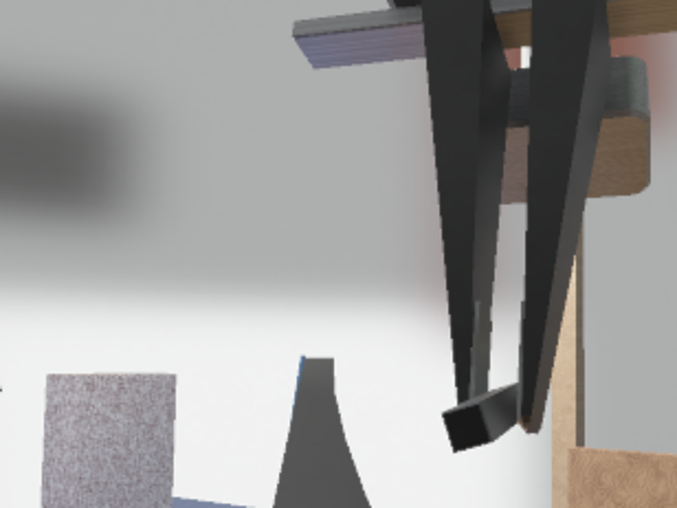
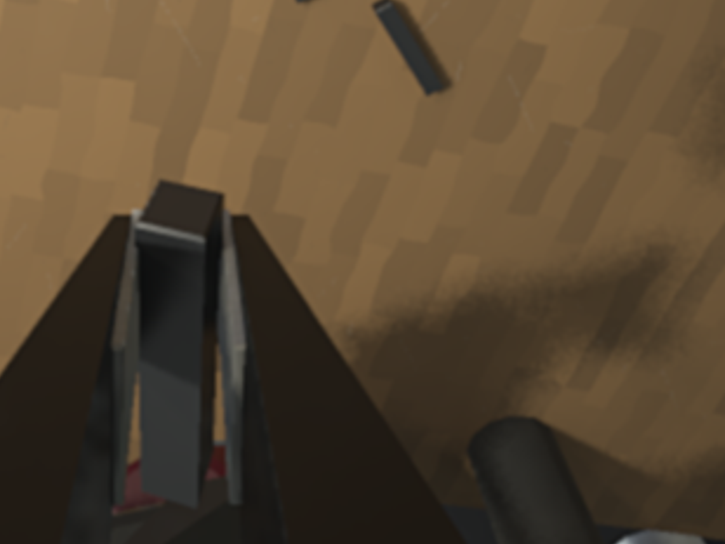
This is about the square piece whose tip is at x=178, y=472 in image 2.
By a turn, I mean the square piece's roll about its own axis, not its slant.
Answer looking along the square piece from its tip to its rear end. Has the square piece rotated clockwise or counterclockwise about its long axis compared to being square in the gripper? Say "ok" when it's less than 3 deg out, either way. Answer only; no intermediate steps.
counterclockwise
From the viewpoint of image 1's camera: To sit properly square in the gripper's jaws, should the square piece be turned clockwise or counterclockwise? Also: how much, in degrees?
clockwise, 18 deg
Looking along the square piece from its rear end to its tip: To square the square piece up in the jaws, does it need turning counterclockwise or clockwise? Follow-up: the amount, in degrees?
counterclockwise, 18 deg
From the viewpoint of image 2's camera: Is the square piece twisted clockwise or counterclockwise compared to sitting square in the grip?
clockwise
